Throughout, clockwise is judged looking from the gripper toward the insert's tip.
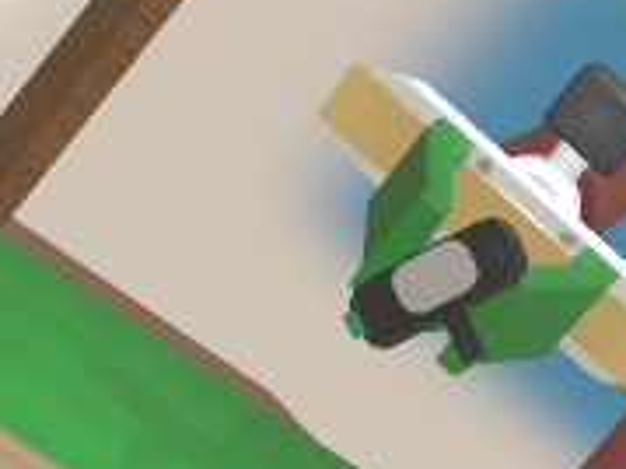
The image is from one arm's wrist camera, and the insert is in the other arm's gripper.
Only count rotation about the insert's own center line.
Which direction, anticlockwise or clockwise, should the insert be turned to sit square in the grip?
Clockwise
